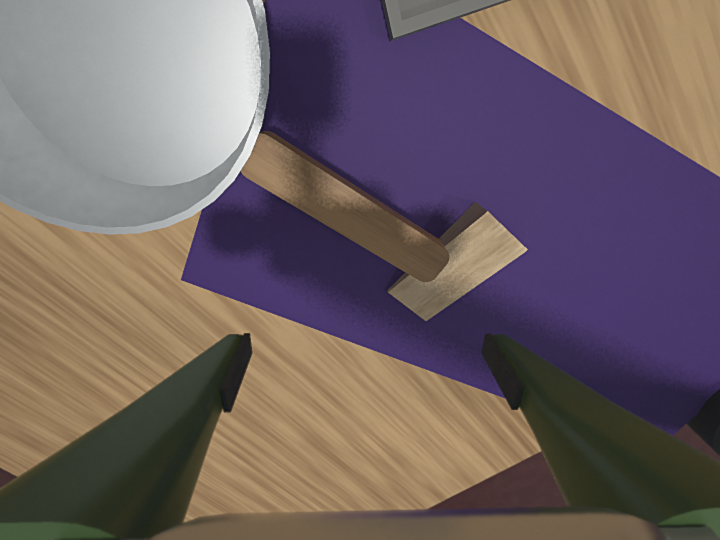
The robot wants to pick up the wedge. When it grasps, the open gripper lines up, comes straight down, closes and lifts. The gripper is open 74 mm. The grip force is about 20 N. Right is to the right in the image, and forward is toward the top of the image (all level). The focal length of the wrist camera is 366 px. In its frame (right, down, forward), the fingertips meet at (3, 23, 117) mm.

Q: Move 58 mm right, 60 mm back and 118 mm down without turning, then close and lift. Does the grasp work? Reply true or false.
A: false

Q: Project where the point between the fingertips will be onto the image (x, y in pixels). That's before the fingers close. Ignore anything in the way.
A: (441, 309)
